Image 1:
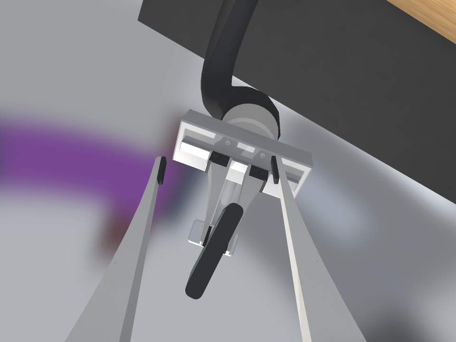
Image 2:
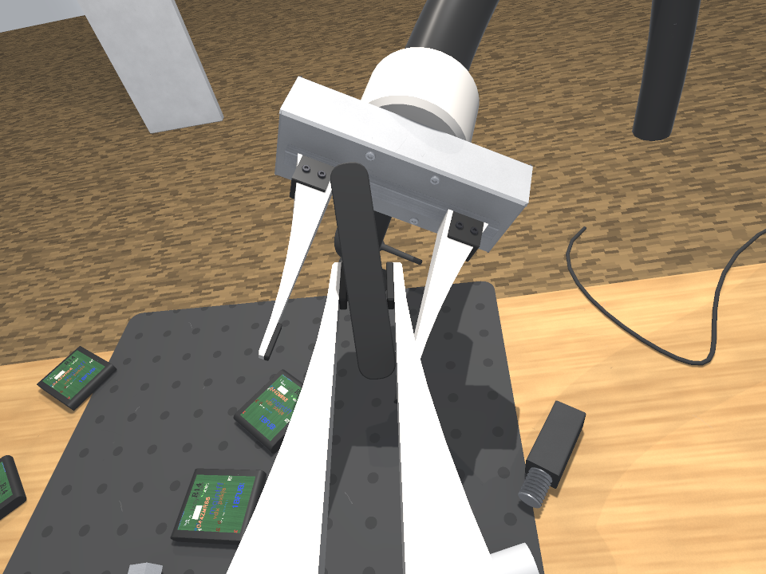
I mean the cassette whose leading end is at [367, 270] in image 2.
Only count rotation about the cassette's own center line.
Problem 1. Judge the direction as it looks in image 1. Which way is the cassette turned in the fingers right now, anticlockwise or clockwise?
Clockwise

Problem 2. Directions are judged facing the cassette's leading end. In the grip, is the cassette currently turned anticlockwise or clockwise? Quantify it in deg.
Clockwise, 8°

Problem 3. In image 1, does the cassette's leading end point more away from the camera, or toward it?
Toward

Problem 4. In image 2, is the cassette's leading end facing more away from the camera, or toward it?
Away
